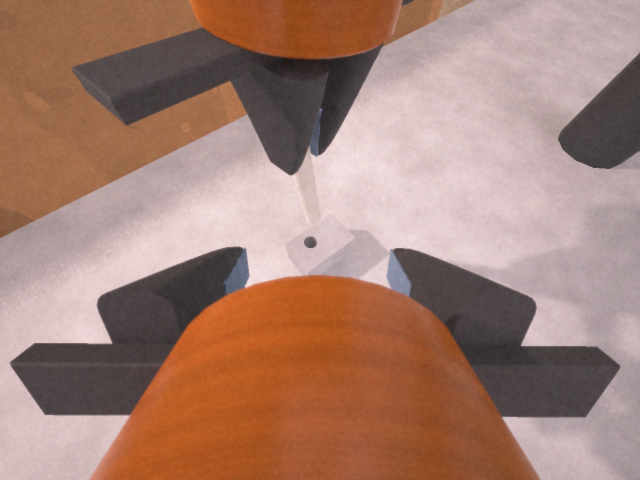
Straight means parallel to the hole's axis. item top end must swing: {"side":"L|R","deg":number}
{"side":"R","deg":5}
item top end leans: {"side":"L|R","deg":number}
{"side":"L","deg":5}
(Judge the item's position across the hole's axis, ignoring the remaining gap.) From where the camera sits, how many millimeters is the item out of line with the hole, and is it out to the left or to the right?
3.3 mm, to the right
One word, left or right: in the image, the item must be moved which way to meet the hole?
left
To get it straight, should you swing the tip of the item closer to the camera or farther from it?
closer
